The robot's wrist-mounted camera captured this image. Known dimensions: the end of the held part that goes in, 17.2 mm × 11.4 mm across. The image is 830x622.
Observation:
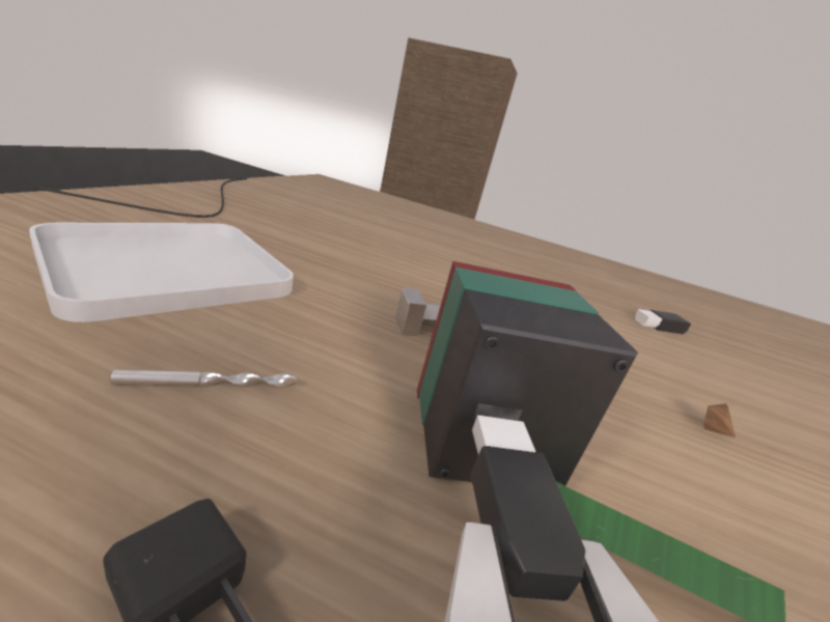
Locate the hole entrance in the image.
(495, 418)
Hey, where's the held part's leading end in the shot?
(495, 430)
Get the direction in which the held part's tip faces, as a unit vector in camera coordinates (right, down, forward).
[-0.05, -0.45, 0.89]
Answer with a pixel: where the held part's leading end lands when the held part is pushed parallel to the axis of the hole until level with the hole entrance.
(491, 417)
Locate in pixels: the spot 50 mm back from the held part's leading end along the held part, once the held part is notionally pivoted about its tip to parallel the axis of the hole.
(542, 569)
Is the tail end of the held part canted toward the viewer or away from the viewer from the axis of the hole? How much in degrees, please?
Away, 0.5°
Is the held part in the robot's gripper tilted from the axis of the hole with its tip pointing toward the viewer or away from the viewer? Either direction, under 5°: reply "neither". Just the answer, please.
neither
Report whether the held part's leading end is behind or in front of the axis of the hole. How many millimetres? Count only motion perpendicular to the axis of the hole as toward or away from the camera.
In front, 1.3 mm
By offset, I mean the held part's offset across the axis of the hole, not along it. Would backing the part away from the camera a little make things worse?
No
